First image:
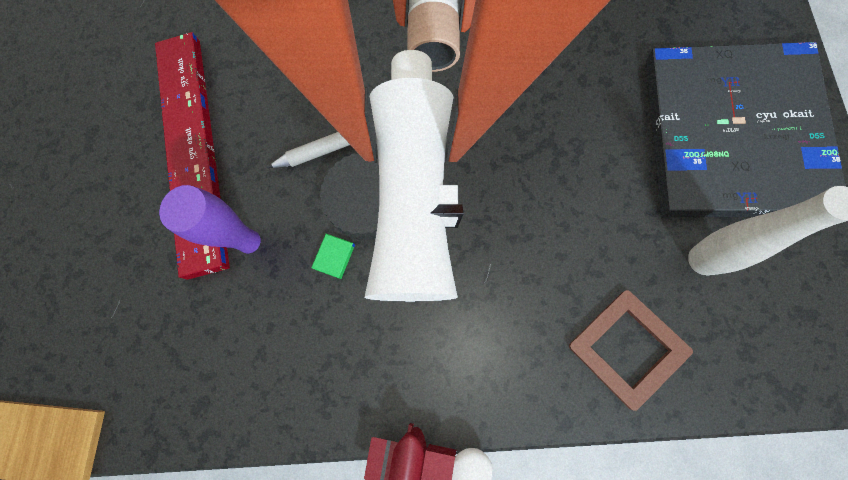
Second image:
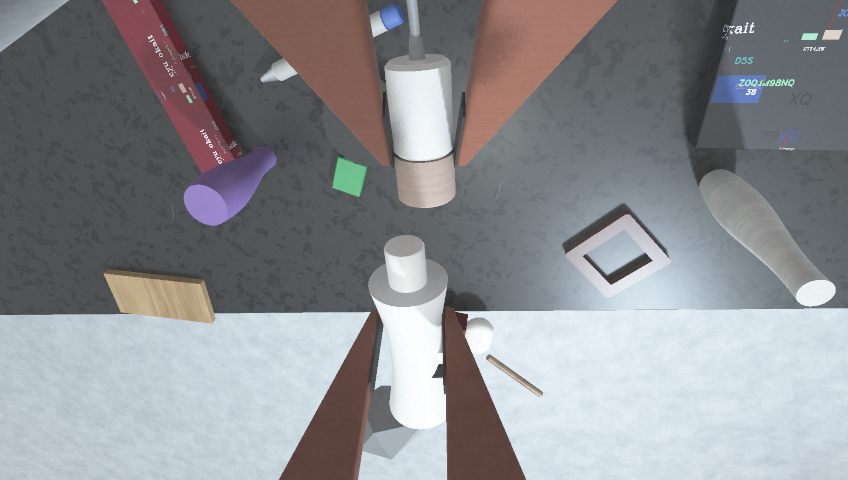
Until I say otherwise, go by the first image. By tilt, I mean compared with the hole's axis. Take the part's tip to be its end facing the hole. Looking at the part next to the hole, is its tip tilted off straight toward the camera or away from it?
Its tip is tilted off toward the camera.
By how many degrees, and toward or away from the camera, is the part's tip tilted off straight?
2 degrees, toward the camera.
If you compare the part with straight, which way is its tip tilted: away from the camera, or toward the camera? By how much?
Toward the camera, 2 degrees
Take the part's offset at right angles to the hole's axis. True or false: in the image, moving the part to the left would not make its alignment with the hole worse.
False
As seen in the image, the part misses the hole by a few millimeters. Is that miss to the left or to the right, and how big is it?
To the left, 7.4 mm
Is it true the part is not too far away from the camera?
Yes
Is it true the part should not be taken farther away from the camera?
No
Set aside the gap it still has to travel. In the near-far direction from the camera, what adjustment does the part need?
Move it farther from the camera.
